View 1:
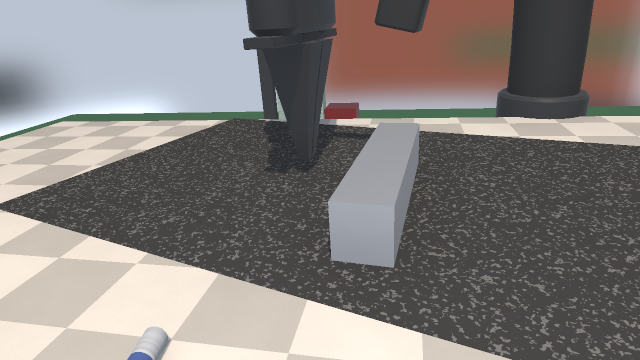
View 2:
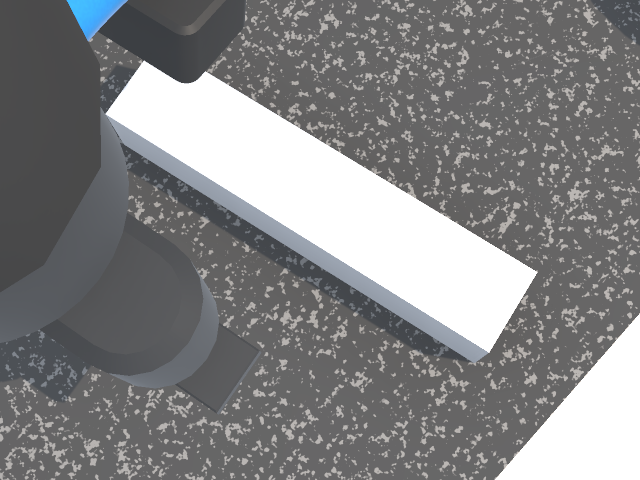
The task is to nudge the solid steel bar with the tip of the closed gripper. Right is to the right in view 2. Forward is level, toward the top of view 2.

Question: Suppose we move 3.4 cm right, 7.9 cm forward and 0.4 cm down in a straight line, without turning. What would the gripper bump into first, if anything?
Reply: The solid steel bar
